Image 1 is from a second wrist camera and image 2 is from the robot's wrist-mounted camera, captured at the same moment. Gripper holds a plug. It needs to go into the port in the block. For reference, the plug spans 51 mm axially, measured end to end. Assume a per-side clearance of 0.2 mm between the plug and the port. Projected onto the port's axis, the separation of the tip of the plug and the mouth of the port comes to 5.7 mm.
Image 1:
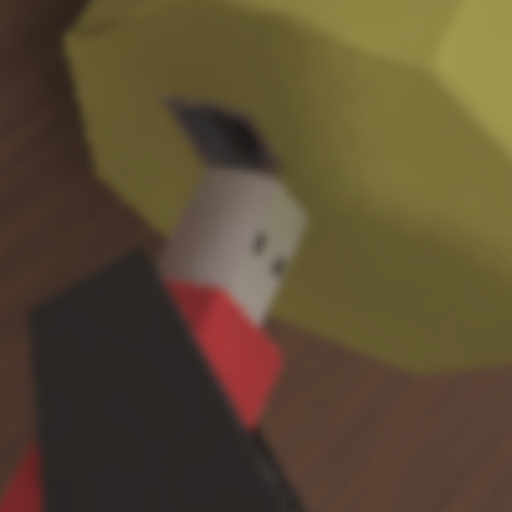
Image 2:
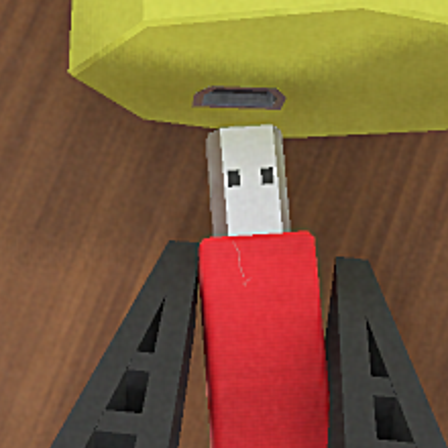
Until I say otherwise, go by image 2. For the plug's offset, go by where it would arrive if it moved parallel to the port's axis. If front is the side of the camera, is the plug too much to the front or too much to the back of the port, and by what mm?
Too much to the front, 7.1 mm.

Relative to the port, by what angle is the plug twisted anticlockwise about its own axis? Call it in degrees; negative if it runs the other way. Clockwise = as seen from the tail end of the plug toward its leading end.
1

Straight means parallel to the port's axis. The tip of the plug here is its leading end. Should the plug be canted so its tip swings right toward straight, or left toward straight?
Right

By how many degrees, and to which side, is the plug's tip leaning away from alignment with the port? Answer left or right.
6 degrees, left

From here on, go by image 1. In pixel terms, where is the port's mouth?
(225, 138)

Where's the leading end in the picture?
(260, 195)

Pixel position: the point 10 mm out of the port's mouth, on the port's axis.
(173, 225)

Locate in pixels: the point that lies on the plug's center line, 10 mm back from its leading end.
(213, 294)

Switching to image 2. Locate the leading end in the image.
(243, 132)

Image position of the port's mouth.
(239, 97)

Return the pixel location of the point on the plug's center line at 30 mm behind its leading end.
(268, 417)

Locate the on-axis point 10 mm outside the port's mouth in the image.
(238, 182)

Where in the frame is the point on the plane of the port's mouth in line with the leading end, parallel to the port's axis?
(244, 81)

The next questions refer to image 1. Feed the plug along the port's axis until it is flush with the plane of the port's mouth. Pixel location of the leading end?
(289, 144)

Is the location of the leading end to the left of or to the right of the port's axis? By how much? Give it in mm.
Right, 5.2 mm

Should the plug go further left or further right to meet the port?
left
